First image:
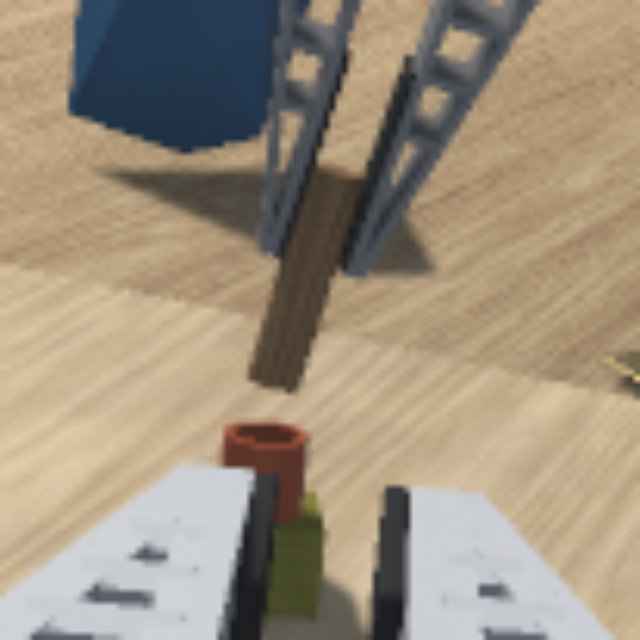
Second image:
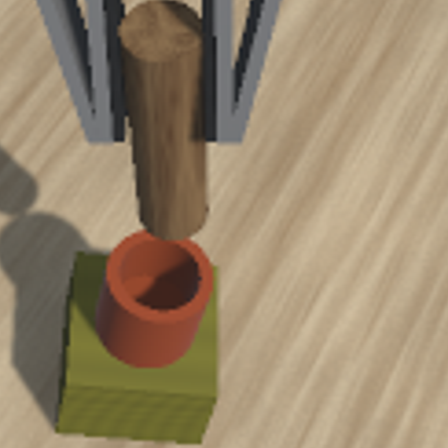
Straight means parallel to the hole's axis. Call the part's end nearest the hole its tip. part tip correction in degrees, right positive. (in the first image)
11
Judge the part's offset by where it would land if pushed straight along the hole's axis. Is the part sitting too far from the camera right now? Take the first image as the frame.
No
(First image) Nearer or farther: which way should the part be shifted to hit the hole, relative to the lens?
Farther
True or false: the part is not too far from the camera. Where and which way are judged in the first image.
True
